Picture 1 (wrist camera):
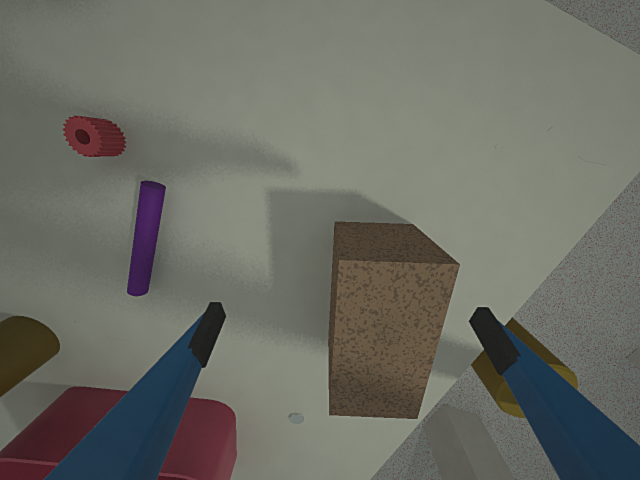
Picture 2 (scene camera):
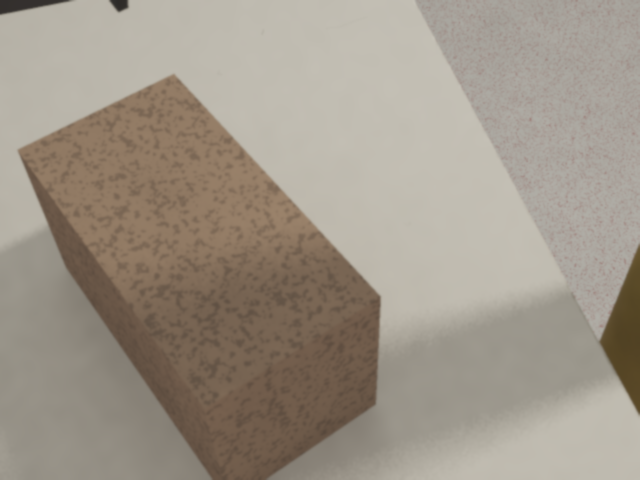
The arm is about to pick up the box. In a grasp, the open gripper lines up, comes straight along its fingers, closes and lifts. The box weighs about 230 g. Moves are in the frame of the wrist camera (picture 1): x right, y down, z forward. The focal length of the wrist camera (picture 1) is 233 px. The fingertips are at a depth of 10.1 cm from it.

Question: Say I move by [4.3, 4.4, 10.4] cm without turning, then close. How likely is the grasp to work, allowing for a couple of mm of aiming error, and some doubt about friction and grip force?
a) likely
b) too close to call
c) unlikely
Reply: a
